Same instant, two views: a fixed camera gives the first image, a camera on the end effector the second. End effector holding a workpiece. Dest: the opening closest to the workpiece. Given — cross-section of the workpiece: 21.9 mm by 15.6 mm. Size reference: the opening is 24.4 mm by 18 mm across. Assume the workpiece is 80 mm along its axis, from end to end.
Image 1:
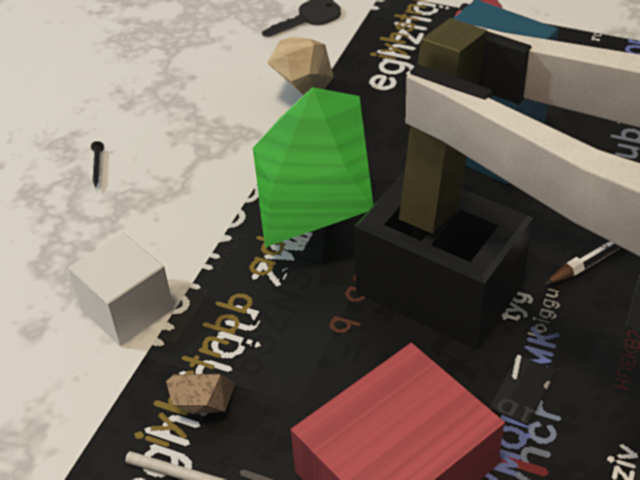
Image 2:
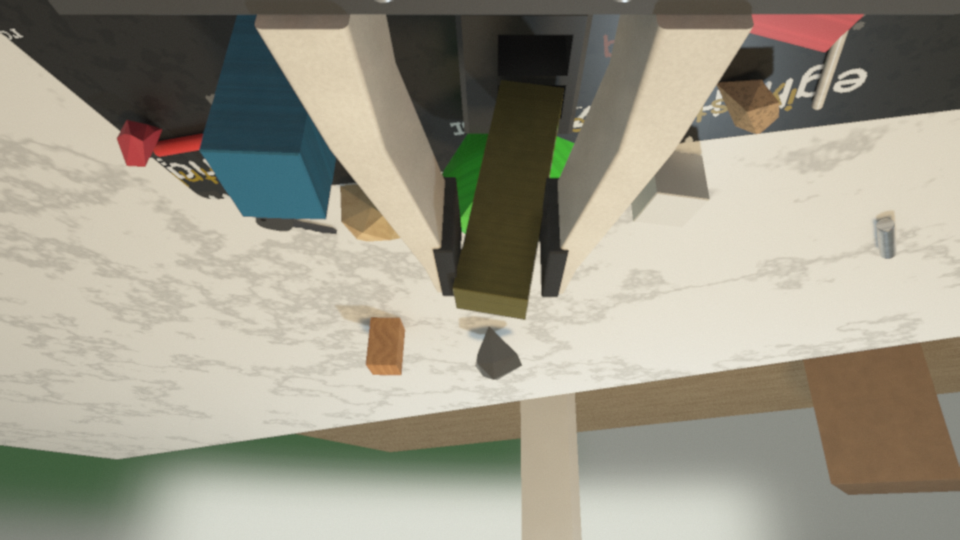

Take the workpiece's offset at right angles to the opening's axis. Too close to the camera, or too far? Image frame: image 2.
Too close.

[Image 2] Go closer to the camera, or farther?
Farther.

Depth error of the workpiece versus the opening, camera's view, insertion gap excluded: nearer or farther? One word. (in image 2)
nearer

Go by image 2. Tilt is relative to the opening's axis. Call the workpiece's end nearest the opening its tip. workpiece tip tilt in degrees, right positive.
10

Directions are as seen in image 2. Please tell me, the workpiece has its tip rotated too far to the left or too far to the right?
Too far to the right.
